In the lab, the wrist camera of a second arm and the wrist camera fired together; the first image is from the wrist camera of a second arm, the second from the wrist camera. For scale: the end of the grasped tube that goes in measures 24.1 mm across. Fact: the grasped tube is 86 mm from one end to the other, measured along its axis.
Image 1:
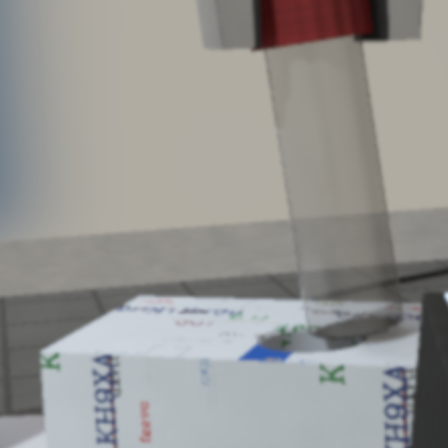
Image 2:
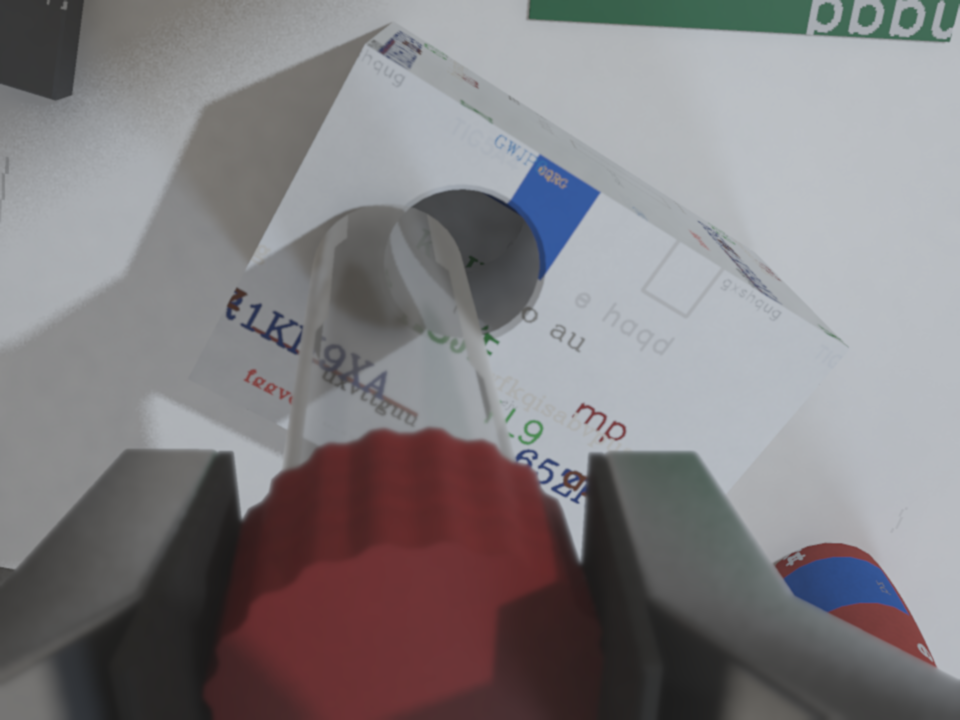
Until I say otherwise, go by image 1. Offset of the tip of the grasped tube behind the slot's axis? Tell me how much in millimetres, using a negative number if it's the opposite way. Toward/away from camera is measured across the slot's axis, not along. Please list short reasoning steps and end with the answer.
Image 1: tip at [356, 327], slot at [311, 338]
Image 2: tip at [388, 274], slot at [461, 268]
Let g be the gap along the axis, d the offset away from image 1's camera, and s the offset to the right in image 1
s ≈ 11.0 mm
In image 1 it looks 2.3 mm out along the axis: 0.97 g + 0.25 d = 2.3
In image 2 it looks 1.4 mm out along the axis: 0.31 g + 0.92 d - 0.25 s = 1.4
Solving: g = 1.3 mm, d = 4.1 mm
Answer: 4.1

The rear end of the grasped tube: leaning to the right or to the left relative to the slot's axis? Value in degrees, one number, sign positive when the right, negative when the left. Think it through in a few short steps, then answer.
Tip at [356, 327]
50 mm back along its center line: [325, 129]
If it were straight, that would be at [348, 127]
The difference has a component of 22.8 px to the left
At about 4.1 px/mm, that's 22.8 / 4.1 = 5.6 mm
Its rear end leans asin(5.6 / 50) = 6° that way, so its tip points to the right
Answer: -6

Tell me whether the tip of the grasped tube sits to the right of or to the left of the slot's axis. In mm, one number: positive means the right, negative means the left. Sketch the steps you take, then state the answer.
Tip at [356, 327], slot at [311, 338]
Gap along the axis ≈ 1.4 mm
Pushed straight in, it lands at [356, 333]
Its miss has a component of 44.7 px to the right
Scale that way ≈ 4.05 px/mm
Offset = 44.7 / 4.05 = 11.0 mm
Answer: 11.0

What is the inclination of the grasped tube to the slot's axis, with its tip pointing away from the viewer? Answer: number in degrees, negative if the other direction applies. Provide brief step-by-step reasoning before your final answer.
If it were straight, the grasped tube would be seen about 76° from end-on
It's seen about 77° from end-on
Its rear end leans 77 - 76 = 1° away from the viewer, so its tip points toward the viewer
Answer: -1
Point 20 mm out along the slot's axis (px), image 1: [308, 258]
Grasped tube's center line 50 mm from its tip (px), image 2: [398, 441]
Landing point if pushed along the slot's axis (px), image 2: [389, 272]

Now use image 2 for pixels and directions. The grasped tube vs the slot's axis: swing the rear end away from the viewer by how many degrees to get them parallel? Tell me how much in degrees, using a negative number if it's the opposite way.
-2

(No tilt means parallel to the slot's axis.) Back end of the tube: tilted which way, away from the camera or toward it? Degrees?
Away from the camera, 2°

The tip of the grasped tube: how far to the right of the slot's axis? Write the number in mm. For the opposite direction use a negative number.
-11.5

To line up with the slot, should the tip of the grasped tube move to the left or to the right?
Right
